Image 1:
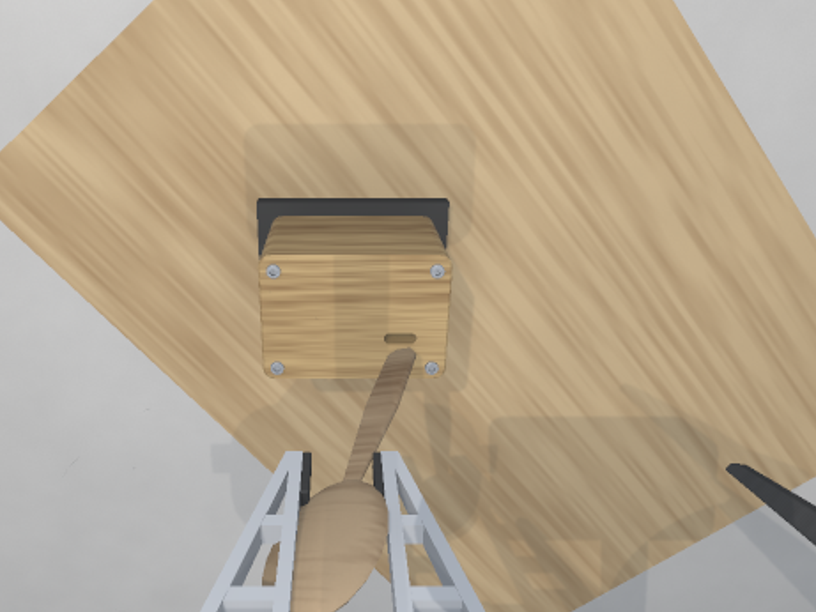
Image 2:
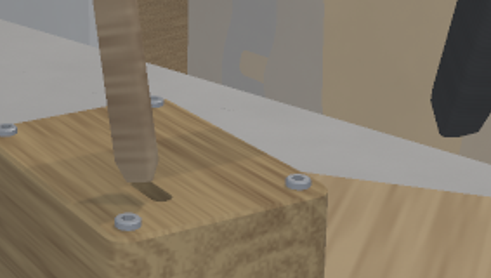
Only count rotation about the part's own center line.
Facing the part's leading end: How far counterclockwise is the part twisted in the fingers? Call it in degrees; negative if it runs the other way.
-17.7

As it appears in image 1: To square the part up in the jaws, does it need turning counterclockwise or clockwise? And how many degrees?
Clockwise, 17.7 deg

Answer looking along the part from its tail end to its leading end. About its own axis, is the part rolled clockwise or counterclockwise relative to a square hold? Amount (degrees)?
Counterclockwise, 17.7 deg

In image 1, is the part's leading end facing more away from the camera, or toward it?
Away

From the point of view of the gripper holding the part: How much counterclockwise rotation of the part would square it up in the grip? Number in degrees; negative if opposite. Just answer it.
-17.7
